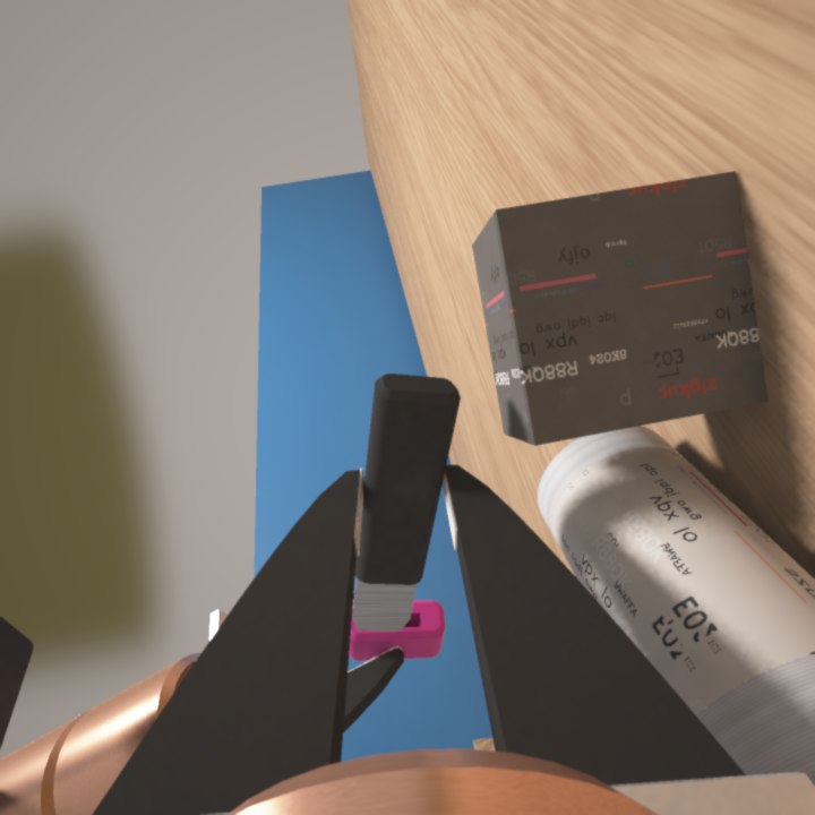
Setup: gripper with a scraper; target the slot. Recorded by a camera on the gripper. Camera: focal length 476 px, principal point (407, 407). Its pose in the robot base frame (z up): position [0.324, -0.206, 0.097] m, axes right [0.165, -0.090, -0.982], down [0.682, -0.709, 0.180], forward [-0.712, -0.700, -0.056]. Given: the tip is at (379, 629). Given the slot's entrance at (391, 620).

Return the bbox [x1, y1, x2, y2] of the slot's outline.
[362, 612, 421, 629]
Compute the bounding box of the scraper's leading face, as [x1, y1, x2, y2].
[357, 628, 400, 631]
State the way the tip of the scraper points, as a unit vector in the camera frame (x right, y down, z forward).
[-0.13, 0.86, 0.50]
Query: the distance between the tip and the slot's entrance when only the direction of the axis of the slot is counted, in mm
22
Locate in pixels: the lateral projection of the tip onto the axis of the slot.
(392, 597)
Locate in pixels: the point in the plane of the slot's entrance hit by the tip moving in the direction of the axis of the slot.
(379, 651)
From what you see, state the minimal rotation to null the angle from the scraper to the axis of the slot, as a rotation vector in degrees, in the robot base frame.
[8, -2, -12]
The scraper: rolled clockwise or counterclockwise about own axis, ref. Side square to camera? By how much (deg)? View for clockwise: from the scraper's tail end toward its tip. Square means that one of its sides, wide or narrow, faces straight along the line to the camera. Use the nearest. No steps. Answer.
9 degrees counterclockwise
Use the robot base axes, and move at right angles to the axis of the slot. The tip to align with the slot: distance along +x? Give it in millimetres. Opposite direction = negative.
-12
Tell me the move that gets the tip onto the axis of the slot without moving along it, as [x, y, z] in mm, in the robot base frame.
[-11.6, -0.8, -6.7]
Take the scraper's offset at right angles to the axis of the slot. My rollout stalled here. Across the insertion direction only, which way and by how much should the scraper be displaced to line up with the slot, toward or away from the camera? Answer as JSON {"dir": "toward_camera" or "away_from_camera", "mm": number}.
{"dir": "away_from_camera", "mm": 12}
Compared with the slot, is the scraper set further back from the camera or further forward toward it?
Further forward
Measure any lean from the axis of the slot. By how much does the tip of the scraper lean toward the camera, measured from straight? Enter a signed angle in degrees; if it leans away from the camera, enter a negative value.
13°
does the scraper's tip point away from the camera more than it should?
no
